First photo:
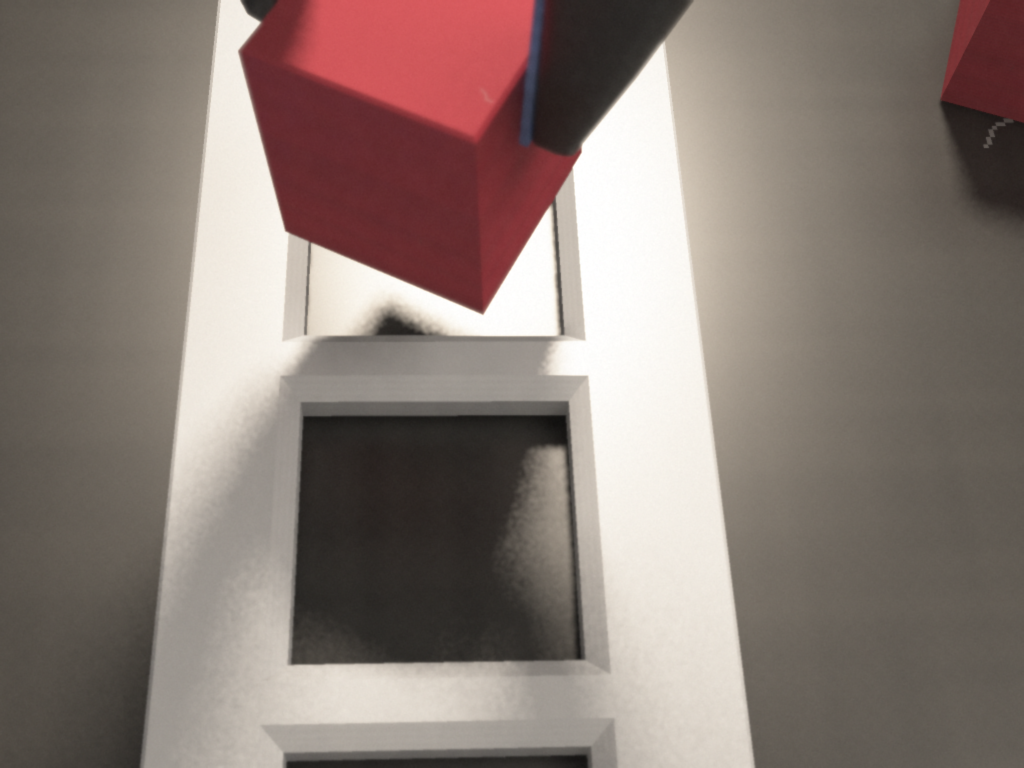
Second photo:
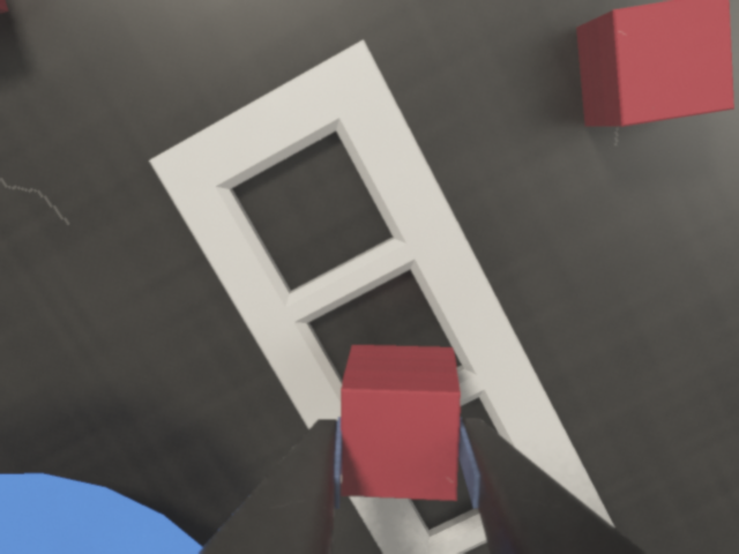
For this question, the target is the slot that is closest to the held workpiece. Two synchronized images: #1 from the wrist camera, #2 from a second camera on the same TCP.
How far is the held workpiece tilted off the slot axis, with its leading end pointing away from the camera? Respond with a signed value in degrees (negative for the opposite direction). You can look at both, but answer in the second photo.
-1
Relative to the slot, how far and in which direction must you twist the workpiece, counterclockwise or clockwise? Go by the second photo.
Twist it 29° counterclockwise.
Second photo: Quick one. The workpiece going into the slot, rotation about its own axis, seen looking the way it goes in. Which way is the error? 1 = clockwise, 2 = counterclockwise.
1
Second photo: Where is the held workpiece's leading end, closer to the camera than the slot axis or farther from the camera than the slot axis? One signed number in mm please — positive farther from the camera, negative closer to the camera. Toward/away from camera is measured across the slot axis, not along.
+6
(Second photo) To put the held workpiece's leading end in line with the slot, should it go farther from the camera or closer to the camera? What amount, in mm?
Closer, 6 mm
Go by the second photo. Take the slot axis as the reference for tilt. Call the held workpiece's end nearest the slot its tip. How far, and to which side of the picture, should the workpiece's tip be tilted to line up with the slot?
3° to the left
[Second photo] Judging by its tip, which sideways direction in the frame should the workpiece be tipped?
Left
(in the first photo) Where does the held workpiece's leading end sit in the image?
[436, 193]
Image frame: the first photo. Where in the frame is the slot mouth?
[434, 218]
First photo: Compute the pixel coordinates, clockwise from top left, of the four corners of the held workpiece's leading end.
[394, 82], [582, 155], [483, 317], [285, 233]
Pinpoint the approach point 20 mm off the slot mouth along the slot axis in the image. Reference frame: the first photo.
[435, 95]
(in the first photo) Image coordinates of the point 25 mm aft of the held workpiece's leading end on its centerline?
[419, 6]
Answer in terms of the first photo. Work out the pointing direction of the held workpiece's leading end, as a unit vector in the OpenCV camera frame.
[0.00, 0.49, 0.87]
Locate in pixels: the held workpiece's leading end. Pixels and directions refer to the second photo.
[401, 392]
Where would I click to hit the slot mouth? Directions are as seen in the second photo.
[386, 348]
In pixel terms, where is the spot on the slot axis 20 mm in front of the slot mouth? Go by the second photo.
[387, 378]
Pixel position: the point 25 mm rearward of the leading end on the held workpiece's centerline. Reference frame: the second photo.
[399, 445]
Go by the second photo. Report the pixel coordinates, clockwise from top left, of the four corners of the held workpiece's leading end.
[352, 344], [453, 346], [449, 440], [352, 436]
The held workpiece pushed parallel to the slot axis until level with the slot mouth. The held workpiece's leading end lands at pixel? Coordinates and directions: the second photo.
[399, 372]
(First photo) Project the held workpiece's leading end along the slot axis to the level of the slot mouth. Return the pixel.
[435, 268]
